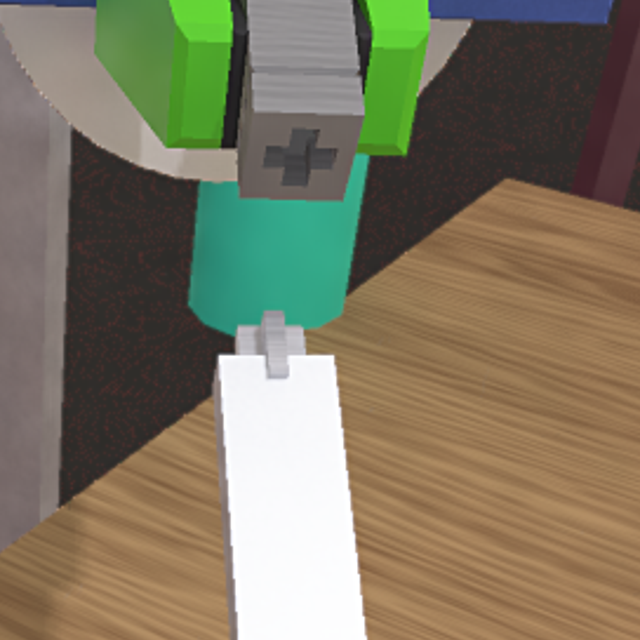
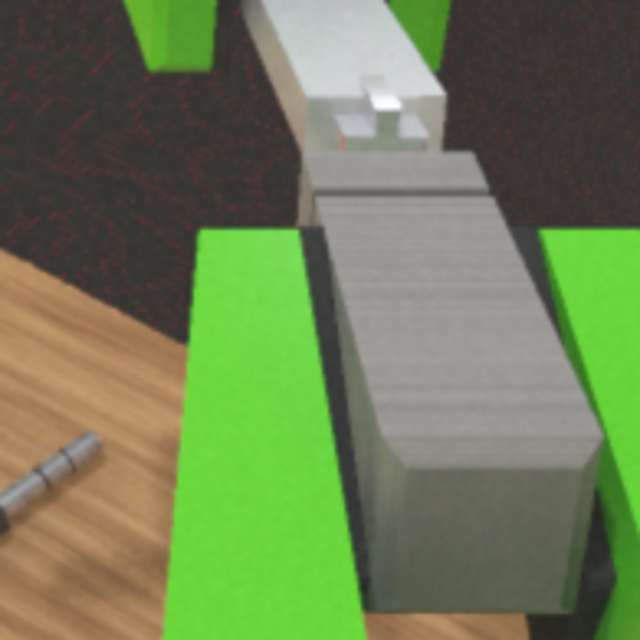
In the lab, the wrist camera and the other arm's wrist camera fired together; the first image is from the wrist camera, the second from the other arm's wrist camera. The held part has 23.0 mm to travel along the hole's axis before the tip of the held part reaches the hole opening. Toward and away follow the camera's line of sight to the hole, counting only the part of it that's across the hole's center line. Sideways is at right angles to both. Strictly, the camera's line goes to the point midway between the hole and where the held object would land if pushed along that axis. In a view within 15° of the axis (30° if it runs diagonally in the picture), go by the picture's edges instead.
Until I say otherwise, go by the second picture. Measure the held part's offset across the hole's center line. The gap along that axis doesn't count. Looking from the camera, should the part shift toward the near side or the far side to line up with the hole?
Near side

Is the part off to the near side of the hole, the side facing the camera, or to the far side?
far

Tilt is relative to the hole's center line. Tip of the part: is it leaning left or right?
Right.

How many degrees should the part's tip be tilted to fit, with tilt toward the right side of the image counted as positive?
-3.0°

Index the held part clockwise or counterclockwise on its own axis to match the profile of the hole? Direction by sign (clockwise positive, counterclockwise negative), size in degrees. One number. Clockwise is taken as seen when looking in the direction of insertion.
0.0

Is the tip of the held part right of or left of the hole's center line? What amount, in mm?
Right, 3 mm

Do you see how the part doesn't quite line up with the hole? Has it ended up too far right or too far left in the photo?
It's ended up too far right.

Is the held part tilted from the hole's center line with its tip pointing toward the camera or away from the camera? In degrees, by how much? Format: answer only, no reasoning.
Toward, 2.4°

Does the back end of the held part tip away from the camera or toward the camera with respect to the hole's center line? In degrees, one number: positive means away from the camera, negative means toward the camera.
2.4
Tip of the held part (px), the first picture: (268, 331)
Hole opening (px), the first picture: (299, 158)
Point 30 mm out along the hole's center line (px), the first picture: (316, 361)
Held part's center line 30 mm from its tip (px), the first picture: (290, 572)
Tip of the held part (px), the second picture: (385, 147)
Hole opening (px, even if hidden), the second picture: (380, 229)
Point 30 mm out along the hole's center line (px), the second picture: (329, 77)
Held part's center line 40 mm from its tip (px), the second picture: (312, 11)
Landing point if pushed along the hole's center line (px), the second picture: (431, 271)
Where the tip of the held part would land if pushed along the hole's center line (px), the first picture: (259, 181)

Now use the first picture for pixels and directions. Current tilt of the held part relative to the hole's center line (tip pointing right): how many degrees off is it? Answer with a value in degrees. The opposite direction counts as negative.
-1.1

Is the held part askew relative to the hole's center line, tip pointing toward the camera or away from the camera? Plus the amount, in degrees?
Toward, 3.7°

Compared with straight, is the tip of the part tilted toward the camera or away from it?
The tip is tilted 3.7° toward the camera.
